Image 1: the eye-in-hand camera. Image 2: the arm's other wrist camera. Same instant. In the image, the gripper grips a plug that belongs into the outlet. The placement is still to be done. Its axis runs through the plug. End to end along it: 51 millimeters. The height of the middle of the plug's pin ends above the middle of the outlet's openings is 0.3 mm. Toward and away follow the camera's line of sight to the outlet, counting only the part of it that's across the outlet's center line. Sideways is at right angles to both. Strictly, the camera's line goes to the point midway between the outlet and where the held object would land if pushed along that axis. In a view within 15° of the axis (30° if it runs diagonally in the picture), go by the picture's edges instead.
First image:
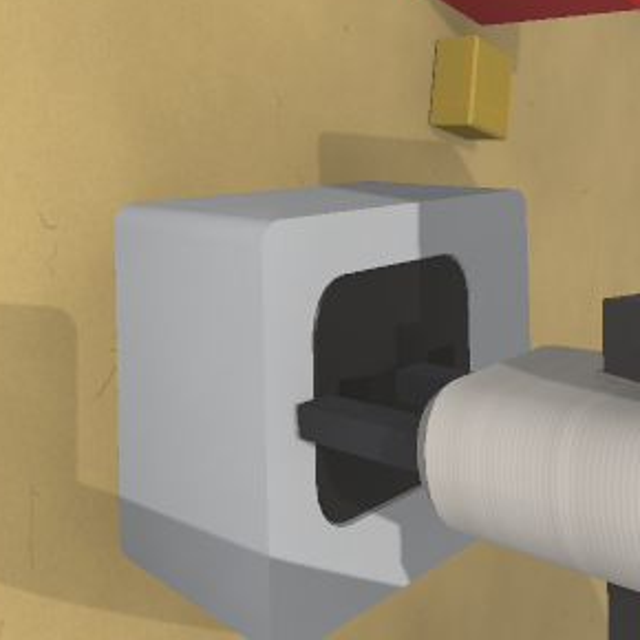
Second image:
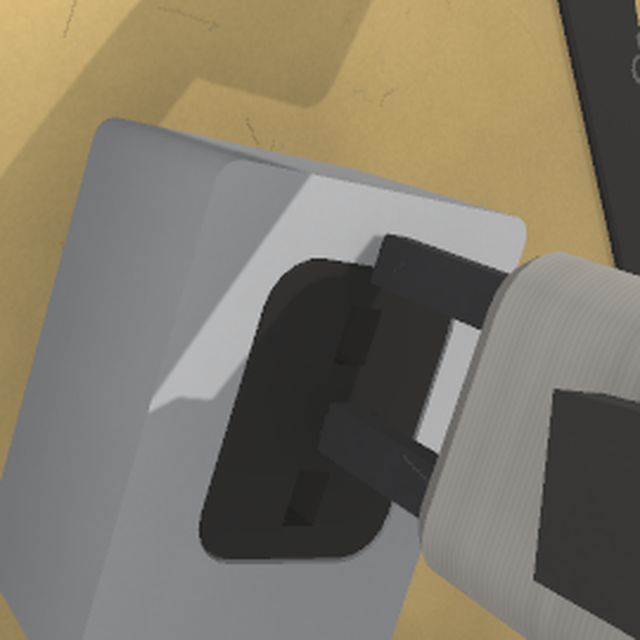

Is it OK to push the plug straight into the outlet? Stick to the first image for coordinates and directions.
Not yet. Tilt the plug's back end 5 degrees toward the bottom of the picture, pivoting on its tip. Shift the plug 3.6 mm toward the top of the picture and 9.8 mm to the far side. Then guide it straight in.
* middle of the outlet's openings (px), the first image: [401, 380]
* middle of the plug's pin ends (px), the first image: [361, 396]
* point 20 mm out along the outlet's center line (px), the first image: [577, 428]
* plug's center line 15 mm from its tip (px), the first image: [489, 425]
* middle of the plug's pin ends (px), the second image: [358, 342]
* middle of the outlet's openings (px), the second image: [331, 418]
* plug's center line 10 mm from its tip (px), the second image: [437, 382]
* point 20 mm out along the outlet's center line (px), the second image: [489, 523]
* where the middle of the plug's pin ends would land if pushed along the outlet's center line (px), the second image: [355, 341]
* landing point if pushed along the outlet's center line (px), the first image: [358, 396]
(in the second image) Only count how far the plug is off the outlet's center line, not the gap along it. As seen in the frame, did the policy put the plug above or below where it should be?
Above
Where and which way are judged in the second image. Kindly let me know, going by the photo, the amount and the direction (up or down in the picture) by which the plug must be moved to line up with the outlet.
Down, 9.8 mm
